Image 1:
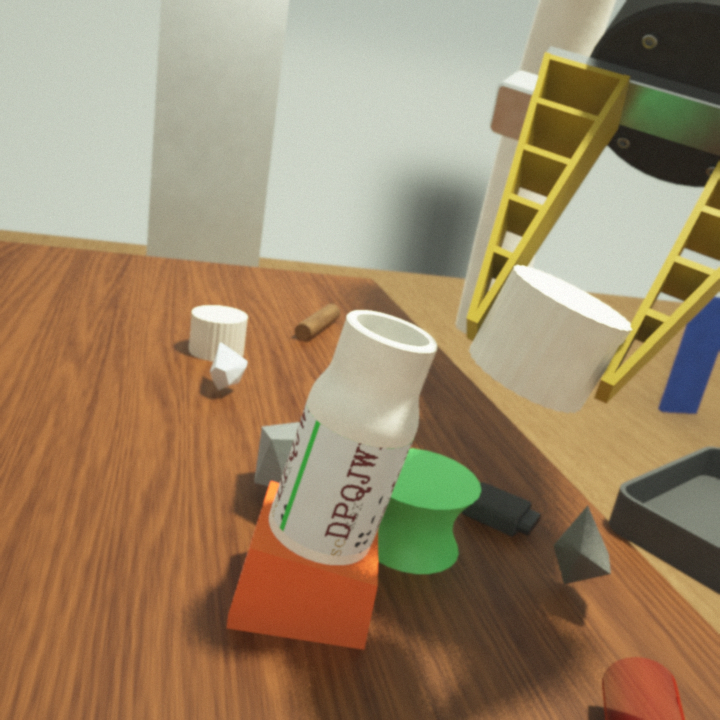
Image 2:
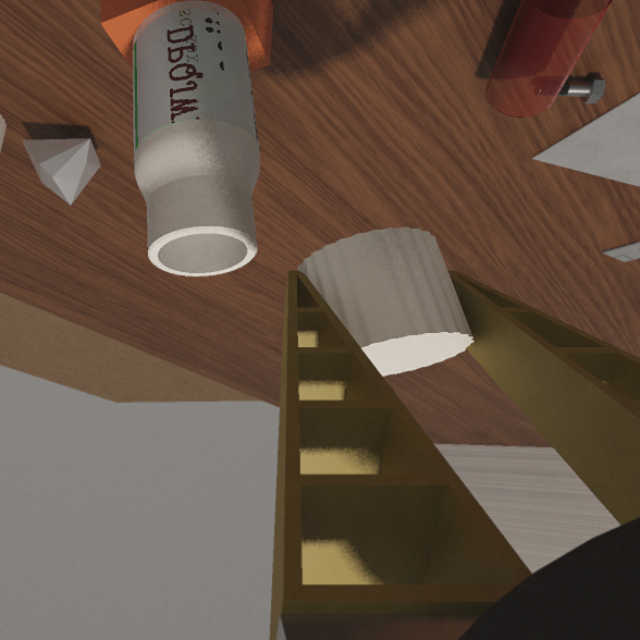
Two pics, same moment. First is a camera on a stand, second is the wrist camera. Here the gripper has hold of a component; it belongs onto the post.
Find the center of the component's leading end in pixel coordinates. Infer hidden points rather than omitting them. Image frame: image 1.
x=524, y=376
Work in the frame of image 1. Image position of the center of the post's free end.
x=393, y=329
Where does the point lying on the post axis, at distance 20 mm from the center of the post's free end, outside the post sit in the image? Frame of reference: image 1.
x=414, y=272
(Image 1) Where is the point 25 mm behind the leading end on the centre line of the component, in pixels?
x=567, y=305
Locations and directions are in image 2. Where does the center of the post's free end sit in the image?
x=202, y=254
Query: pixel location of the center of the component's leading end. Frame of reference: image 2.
x=363, y=260
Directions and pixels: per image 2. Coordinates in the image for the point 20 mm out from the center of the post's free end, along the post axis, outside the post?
x=206, y=320
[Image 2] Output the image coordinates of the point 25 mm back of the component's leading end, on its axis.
x=391, y=346
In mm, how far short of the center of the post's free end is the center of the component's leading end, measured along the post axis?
3.6 mm
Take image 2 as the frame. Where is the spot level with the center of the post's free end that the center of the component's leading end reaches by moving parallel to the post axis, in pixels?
x=361, y=248
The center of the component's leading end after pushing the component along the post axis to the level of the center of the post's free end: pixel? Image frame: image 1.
x=519, y=387
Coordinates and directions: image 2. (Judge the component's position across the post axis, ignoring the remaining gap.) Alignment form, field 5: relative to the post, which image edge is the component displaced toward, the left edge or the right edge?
Right edge
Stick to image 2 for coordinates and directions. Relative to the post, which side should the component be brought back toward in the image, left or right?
Left
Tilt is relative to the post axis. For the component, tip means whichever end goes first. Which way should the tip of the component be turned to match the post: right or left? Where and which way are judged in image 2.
Right
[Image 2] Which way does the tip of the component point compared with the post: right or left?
Left
